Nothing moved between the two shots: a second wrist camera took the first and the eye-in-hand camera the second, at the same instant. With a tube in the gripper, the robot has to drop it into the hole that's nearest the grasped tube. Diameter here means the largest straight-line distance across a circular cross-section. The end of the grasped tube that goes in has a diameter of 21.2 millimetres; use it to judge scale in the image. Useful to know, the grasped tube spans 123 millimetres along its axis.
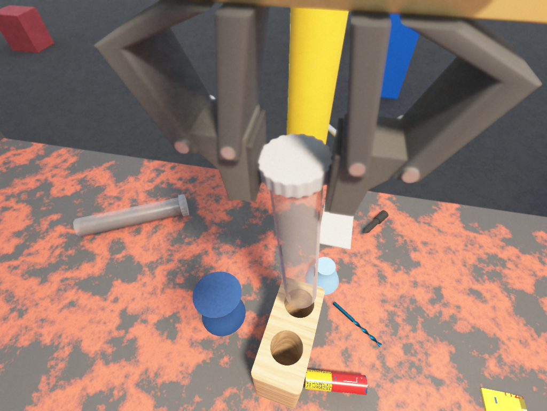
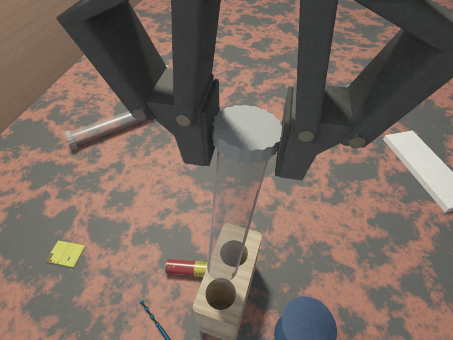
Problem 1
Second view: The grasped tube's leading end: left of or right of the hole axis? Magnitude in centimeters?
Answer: right, 0.2 cm
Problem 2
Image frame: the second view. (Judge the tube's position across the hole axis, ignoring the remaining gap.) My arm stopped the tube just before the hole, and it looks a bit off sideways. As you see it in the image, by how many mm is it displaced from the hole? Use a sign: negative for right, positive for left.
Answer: -2 mm
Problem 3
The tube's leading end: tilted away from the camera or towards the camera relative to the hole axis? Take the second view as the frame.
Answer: towards
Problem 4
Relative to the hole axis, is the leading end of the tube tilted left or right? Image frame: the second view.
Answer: left
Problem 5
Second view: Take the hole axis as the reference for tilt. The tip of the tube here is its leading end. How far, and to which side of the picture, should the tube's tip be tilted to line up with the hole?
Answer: 5° to the right
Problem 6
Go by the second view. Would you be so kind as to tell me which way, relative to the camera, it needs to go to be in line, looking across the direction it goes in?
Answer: Toward the camera
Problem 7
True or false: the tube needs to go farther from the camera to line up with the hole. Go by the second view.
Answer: False
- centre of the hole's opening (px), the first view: (299, 302)
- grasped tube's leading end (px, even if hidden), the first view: (300, 293)
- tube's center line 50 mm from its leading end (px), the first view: (299, 257)
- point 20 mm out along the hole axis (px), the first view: (301, 291)
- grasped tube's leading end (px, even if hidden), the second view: (222, 267)
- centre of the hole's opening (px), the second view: (220, 293)
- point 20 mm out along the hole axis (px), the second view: (220, 284)
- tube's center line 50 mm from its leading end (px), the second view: (229, 229)
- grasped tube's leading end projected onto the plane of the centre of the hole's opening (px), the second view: (222, 283)
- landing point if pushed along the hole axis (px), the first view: (297, 311)
